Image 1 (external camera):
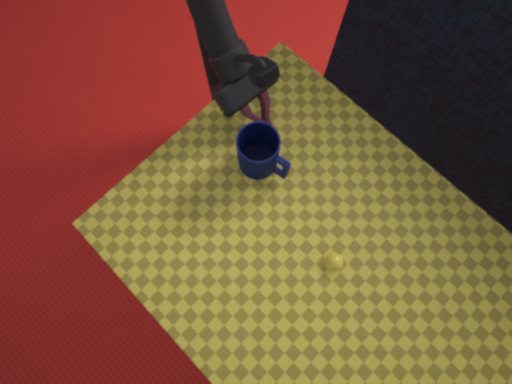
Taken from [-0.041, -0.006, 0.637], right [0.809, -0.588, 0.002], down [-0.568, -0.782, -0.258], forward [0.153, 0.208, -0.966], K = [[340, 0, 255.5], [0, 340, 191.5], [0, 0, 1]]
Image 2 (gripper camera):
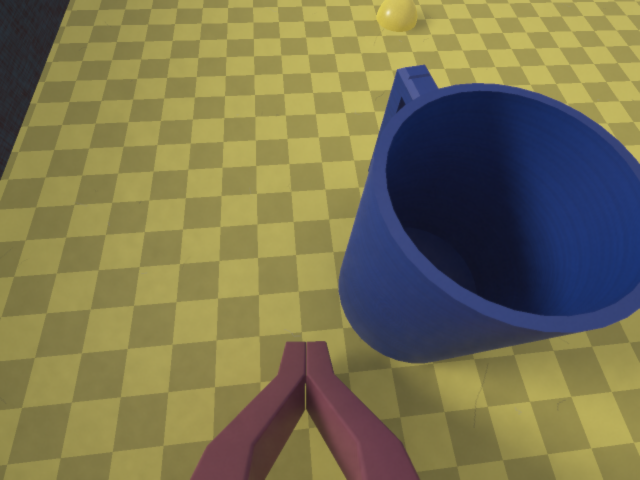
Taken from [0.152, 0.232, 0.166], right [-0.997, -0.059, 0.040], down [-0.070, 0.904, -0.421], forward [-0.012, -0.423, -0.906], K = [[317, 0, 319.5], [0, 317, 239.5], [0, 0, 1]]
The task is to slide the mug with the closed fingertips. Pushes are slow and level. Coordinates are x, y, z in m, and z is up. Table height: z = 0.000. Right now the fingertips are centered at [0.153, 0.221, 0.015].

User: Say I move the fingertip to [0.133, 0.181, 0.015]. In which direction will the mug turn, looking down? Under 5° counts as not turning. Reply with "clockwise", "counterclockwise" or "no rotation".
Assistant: clockwise

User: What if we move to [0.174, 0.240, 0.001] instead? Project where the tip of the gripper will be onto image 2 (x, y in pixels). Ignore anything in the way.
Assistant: [256, 403]
